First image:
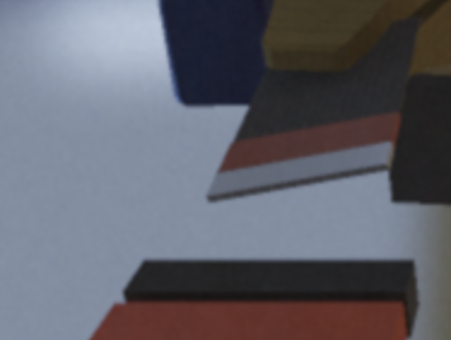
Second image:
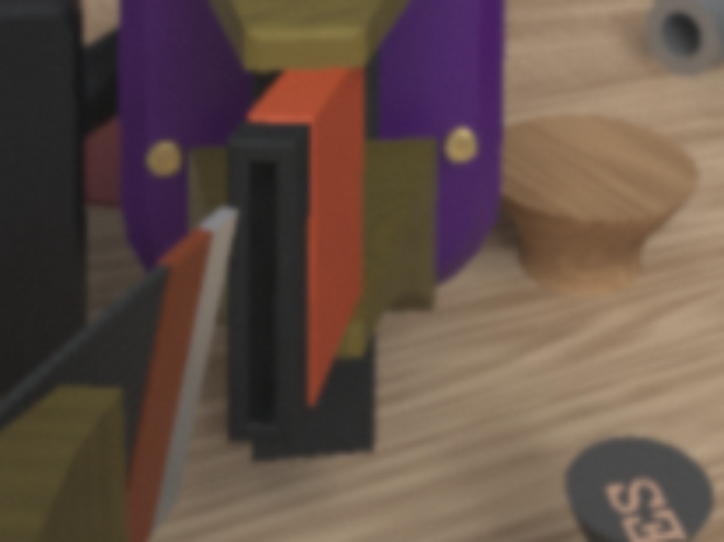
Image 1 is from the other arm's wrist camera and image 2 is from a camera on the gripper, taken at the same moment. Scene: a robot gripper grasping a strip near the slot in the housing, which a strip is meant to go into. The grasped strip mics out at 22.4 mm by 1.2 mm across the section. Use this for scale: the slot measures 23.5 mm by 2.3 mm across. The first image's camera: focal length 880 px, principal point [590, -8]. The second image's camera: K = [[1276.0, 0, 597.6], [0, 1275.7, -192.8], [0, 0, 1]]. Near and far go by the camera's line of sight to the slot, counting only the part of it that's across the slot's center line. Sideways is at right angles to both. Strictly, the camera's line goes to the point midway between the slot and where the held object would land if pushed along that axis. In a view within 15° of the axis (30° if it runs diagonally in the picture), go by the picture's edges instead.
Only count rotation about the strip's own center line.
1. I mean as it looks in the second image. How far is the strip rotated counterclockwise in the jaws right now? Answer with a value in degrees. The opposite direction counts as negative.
-11
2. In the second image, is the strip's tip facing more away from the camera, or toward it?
Away
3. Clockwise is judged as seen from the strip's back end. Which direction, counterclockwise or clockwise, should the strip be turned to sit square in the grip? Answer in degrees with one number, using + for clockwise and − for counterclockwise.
-11
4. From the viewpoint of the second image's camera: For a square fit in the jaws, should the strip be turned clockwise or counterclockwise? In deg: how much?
11° counterclockwise
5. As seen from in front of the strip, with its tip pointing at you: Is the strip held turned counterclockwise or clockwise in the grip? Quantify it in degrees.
11° counterclockwise
